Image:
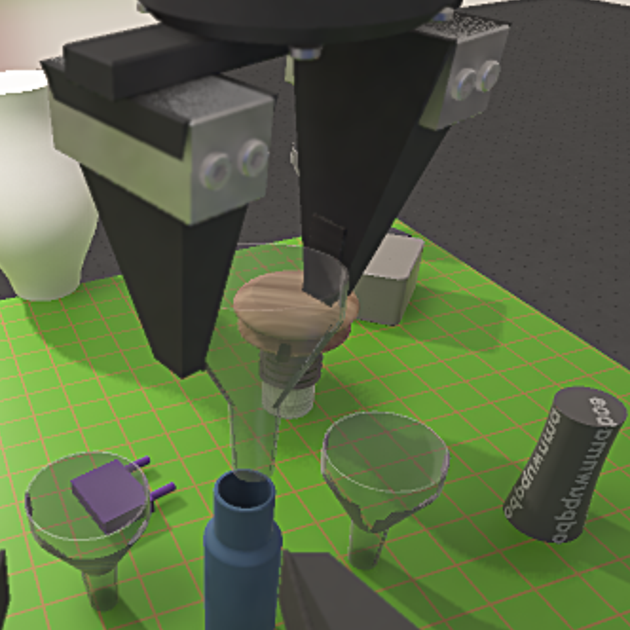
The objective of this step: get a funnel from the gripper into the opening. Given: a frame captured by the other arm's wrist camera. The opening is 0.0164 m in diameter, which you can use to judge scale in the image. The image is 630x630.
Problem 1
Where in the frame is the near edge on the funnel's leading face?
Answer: x=252, y=482
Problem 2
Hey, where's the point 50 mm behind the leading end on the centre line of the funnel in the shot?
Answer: x=256, y=311
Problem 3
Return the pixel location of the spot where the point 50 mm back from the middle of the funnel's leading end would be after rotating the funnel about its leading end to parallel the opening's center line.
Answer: x=260, y=321
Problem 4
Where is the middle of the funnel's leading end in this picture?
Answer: x=253, y=469
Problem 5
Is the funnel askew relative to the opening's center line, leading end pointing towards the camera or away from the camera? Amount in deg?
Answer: Towards, 6°
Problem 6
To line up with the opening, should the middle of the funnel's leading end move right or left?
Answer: Left
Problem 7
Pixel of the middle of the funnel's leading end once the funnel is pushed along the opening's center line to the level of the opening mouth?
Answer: x=251, y=501
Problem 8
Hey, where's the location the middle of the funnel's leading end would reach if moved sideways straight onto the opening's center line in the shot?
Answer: x=245, y=457
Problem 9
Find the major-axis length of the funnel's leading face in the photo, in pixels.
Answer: 41 px
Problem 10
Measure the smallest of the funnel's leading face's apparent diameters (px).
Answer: 25 px
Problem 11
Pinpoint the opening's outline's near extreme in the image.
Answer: x=243, y=508
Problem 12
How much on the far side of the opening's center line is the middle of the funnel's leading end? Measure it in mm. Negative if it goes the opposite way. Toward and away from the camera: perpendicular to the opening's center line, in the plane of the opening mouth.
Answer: -5.0
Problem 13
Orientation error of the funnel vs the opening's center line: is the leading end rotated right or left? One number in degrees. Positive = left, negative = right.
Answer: -1
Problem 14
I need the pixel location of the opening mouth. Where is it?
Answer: x=244, y=488
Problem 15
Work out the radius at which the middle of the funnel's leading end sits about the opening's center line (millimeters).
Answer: 5.5 mm
